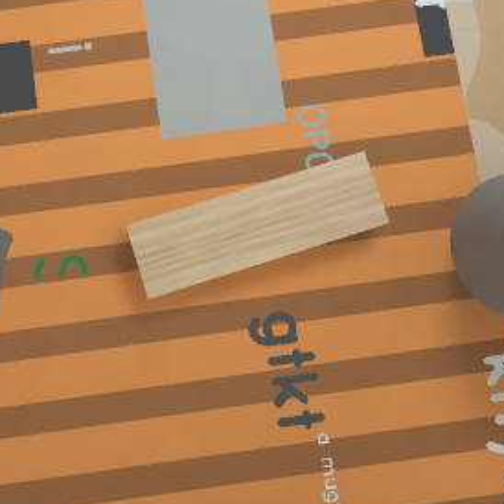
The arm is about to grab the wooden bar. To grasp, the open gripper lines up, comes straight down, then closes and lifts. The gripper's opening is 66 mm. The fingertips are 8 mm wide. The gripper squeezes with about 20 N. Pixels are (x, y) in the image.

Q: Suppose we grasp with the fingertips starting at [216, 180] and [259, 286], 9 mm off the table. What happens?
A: It's held firmly, and lifts cleanly.
